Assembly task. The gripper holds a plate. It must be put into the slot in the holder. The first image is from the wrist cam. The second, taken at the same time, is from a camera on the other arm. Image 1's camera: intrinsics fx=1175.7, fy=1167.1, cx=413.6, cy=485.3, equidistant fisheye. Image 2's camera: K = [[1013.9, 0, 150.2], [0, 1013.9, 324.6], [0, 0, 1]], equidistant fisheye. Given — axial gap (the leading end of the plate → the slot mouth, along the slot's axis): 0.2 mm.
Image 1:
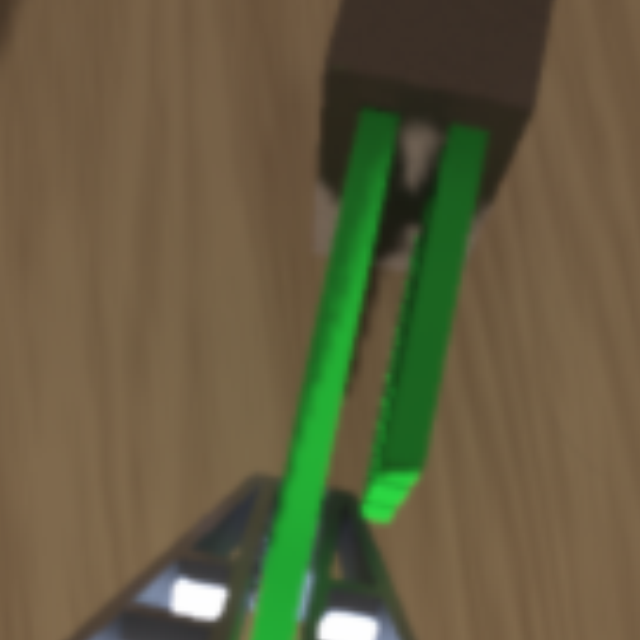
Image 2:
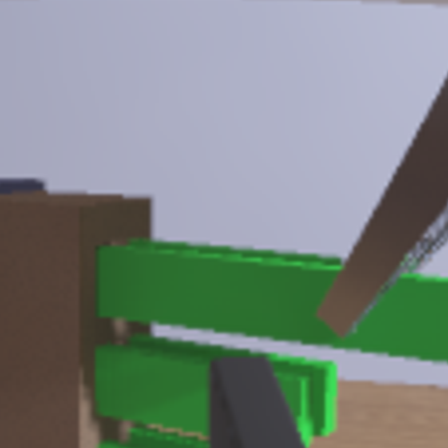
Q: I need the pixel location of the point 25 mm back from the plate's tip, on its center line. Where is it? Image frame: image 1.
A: [346, 276]

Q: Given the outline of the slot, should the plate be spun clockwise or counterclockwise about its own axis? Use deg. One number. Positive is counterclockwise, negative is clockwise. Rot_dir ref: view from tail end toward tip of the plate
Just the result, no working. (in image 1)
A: 0

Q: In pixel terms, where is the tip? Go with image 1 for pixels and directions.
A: [377, 133]

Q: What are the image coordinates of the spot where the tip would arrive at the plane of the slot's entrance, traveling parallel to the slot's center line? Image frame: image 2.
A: [103, 280]

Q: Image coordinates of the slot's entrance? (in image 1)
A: [377, 132]

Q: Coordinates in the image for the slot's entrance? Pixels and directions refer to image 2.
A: [103, 279]

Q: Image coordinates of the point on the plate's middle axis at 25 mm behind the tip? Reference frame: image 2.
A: [195, 290]

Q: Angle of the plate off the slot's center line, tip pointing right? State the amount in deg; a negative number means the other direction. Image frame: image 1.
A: 0

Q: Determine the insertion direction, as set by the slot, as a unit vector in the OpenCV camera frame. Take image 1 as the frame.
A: [0.18, -0.97, 0.17]

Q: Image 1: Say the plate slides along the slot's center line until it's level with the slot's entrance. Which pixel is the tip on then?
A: [377, 132]

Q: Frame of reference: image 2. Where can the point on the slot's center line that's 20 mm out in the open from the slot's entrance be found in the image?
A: [175, 287]

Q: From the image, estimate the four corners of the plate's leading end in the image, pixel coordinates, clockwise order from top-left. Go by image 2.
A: [97, 247], [111, 244], [111, 312], [97, 316]

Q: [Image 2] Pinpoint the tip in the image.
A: [104, 280]

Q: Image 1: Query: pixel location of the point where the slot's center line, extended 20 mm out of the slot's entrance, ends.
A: [352, 245]
